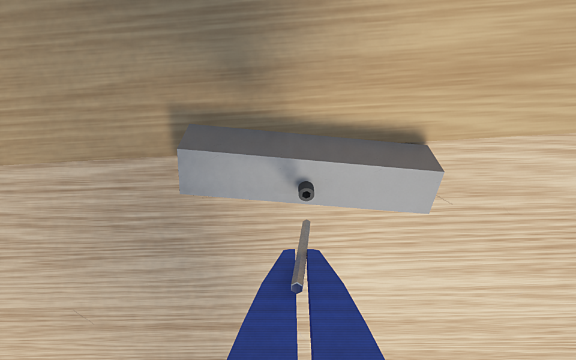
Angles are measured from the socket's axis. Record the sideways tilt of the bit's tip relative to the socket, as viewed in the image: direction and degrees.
Right, 3.9°

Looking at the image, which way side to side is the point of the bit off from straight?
Right

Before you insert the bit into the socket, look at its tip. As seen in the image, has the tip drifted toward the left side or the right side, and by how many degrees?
The right side, 3.9 degrees

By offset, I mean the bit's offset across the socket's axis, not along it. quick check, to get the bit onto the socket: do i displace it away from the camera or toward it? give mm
toward the camera, 4 mm

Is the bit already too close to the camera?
No

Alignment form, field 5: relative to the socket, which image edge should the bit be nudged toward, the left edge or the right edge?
Right edge

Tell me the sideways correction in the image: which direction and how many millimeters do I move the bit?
Right, 1 mm

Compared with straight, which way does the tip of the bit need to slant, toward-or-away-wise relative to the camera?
Toward the camera

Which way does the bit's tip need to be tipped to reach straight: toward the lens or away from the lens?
Toward the lens, by 20.6°.

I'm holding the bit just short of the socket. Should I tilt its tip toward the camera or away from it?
Toward the camera.
